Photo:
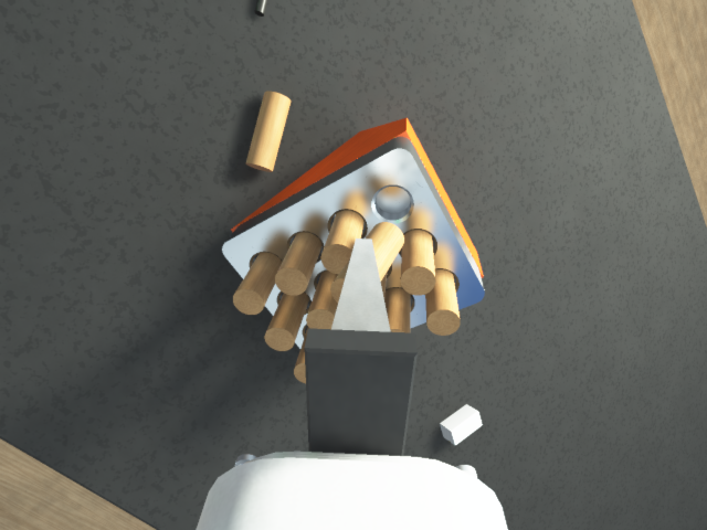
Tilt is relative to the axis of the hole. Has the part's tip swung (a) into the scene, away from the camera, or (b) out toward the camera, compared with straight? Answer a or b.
b

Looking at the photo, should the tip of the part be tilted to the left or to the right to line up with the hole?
To the left.

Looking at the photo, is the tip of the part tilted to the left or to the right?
To the right.

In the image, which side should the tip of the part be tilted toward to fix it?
Left

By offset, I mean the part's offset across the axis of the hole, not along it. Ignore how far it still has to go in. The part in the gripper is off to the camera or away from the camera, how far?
Away from the camera, 6.0 mm.

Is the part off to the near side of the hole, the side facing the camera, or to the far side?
far

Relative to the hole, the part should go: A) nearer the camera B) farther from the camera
A
